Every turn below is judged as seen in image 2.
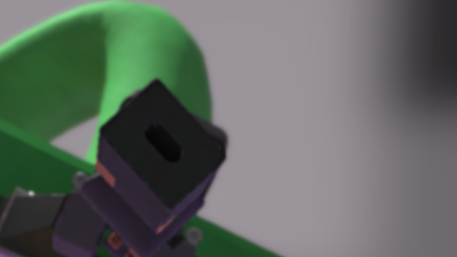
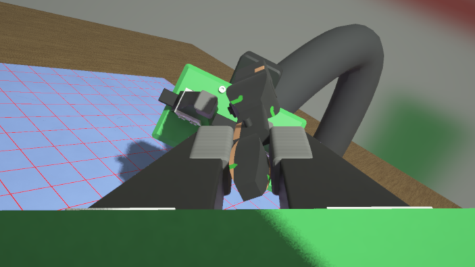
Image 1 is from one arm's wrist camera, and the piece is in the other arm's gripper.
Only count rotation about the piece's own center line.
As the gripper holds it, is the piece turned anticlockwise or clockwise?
Anticlockwise
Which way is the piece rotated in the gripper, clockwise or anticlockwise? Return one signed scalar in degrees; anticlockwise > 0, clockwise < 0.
22.5
